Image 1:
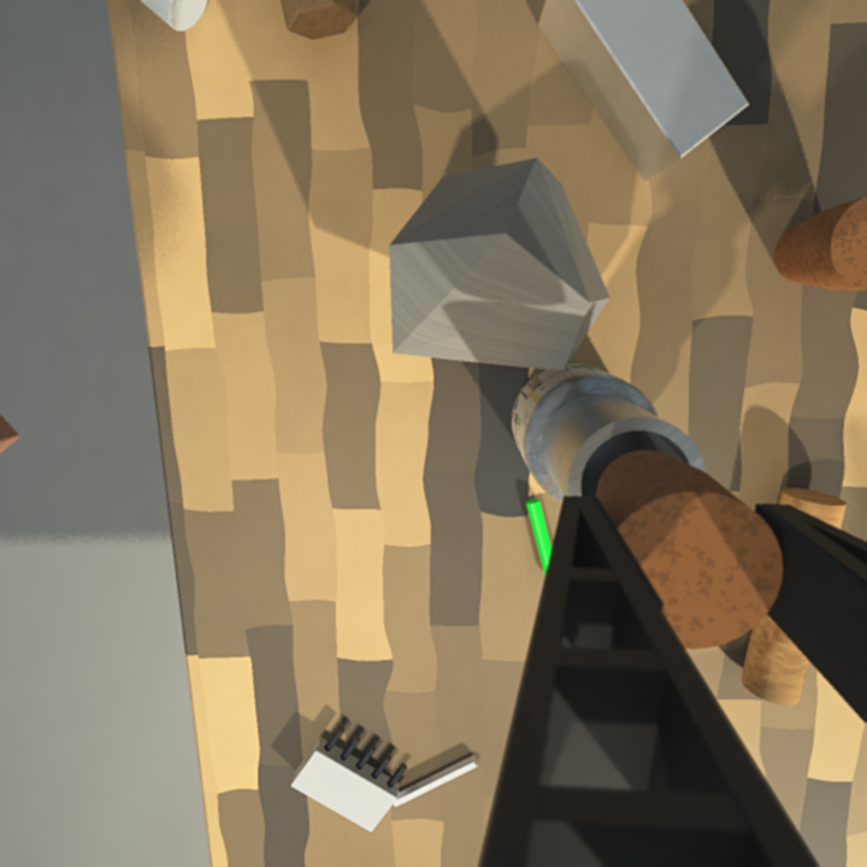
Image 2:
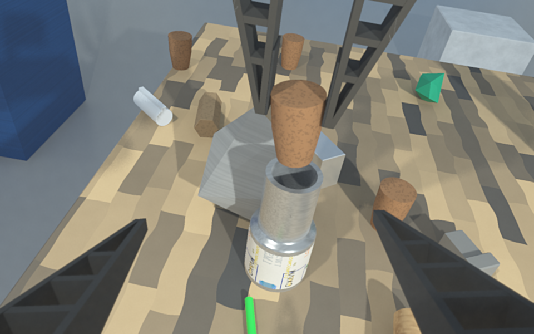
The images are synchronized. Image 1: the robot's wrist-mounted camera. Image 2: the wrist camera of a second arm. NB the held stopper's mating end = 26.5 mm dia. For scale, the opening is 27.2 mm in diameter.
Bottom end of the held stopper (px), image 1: [642, 493]
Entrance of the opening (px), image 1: [636, 484]
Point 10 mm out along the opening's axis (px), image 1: [649, 496]
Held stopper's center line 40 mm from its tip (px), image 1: [690, 572]
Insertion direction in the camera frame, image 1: [0.03, -0.20, 0.98]
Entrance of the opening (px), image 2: [294, 173]
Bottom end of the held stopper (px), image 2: [294, 156]
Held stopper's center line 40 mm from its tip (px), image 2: [298, 93]
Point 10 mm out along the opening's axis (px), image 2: [297, 159]
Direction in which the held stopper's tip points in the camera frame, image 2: [0.00, 0.76, 0.65]
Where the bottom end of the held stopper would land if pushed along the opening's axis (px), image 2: [291, 171]
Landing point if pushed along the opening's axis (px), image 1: [628, 479]

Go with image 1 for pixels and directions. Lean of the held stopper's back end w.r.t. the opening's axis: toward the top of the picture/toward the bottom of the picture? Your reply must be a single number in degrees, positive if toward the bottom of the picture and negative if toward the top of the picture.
2

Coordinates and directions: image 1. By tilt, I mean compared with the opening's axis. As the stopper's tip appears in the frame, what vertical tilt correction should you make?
Tip tilted down

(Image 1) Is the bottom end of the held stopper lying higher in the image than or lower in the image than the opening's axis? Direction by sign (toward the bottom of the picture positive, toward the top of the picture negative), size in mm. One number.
-1.2

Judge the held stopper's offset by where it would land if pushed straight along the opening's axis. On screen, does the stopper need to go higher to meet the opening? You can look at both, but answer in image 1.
No

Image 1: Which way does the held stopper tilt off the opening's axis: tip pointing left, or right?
Right

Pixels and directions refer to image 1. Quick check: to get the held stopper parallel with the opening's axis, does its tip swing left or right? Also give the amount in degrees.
Left, 6°

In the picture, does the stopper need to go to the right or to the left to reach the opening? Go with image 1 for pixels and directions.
It needs to go to the right.

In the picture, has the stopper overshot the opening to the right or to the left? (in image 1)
It has overshot to the left.

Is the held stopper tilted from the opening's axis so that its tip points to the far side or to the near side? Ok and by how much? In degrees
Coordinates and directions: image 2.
Far side, 2°
